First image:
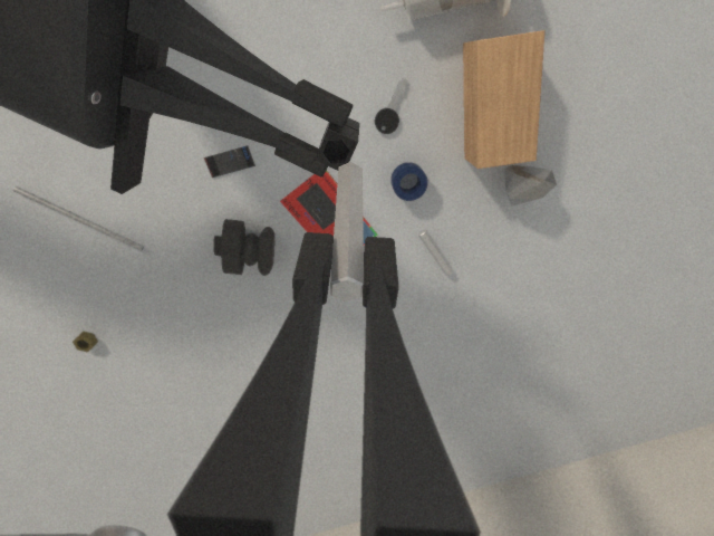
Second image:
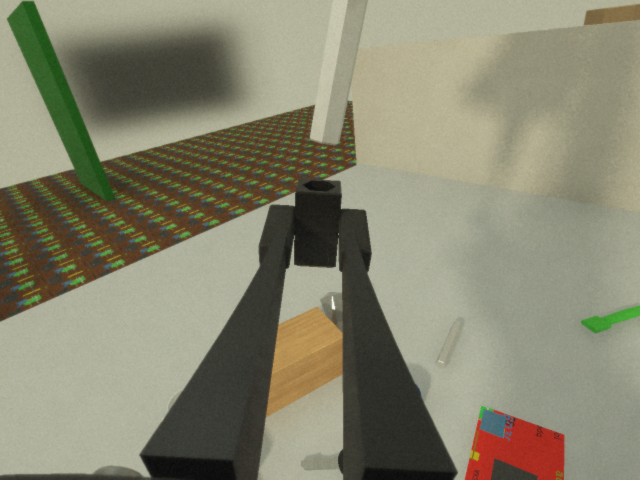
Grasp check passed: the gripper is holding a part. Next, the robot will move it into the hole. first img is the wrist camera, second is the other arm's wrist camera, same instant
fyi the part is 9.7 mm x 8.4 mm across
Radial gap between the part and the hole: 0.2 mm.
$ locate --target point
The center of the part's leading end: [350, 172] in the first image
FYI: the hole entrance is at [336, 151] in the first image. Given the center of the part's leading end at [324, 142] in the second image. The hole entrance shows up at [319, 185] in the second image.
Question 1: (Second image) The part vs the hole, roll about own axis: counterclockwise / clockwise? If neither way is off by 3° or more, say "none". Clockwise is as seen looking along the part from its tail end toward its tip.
Counterclockwise
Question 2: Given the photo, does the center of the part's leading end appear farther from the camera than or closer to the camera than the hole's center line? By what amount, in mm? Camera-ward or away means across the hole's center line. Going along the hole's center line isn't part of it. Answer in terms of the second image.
7 mm farther
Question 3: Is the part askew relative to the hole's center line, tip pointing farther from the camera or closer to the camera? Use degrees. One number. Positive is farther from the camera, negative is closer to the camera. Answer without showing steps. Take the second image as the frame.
-5
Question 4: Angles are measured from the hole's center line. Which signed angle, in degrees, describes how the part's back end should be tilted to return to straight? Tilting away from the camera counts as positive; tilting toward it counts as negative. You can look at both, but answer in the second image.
-5°
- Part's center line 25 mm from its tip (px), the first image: [348, 215]
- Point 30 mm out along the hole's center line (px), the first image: [329, 185]
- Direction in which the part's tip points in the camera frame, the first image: [0.00, -0.70, 0.72]
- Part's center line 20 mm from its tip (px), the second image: [337, 70]
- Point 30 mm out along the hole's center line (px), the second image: [325, 76]
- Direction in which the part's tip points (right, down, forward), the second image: [-0.18, 0.90, 0.40]
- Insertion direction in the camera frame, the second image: [-0.05, 0.88, 0.48]
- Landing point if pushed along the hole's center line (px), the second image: [322, 178]
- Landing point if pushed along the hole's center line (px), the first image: [351, 160]
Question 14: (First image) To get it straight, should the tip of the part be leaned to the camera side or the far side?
Lean it 8° to the far side.
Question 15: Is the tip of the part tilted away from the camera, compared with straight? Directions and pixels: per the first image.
No
